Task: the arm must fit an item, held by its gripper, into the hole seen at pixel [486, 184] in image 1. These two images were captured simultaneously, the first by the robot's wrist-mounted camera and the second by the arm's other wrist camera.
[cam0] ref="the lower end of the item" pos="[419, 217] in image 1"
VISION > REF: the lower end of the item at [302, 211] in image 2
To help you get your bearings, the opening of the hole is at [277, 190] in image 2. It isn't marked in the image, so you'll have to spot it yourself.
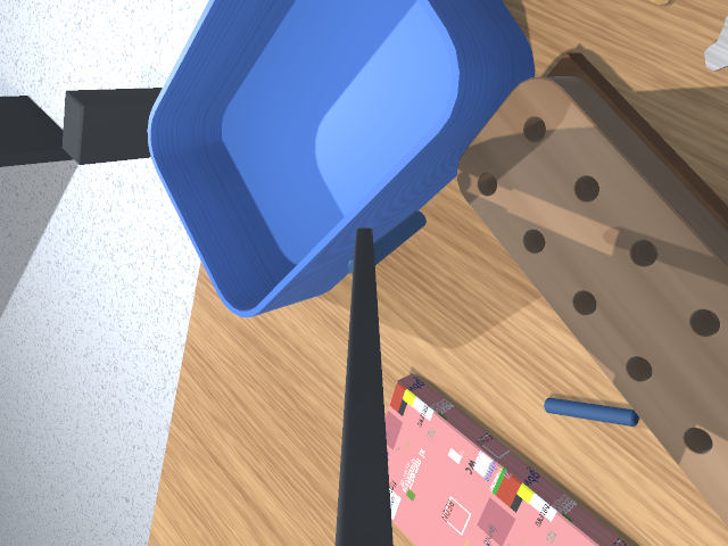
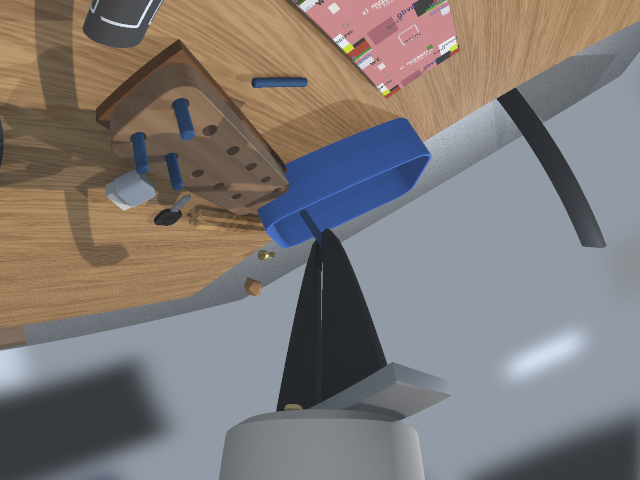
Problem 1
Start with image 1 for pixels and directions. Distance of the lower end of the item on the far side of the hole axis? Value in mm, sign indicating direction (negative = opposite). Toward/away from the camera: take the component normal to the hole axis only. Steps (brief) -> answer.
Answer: Image 1: tip at [419, 217], hole at [486, 184]
Image 2: tip at [302, 211], hole at [277, 190]
Let g be the gap along the axis, d the offset away from image 1's camera, and s the offset downward in image 1
s ≈ 5.1 mm
In image 1 it looks 20.0 mm out along the axis: 0.57 g + 0.82 d - 0.02 s = 20.0
In image 2 it looks 20.1 mm out along the axis: 0.91 g + 0.15 d - 0.39 s = 20.1
Solving: g = 22.9 mm, d = 8.6 mm
So: 8.6

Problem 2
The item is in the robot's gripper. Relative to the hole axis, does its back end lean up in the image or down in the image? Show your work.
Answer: Tip at [419, 217]
20 mm back along its center line: [378, 250]
If it were straight, that would be at [371, 229]
The difference has a component of 21.9 px down in the image
At about 3.82 px/mm, that's 21.9 / 3.82 = 5.7 mm
Its back end leans asin(5.7 / 20) = 17° that way, so its tip points up in the image
So: Down

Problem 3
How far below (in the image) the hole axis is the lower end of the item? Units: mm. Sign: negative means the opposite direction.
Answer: 5.1
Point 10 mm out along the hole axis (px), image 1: [466, 188]
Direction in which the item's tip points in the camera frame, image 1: [0.59, -0.47, 0.65]
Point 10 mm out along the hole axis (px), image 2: [282, 202]
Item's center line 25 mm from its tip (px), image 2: [320, 239]
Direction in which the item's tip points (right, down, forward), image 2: [-0.48, -0.75, 0.45]
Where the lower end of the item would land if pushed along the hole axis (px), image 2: [289, 183]
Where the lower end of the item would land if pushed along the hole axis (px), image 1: [467, 206]
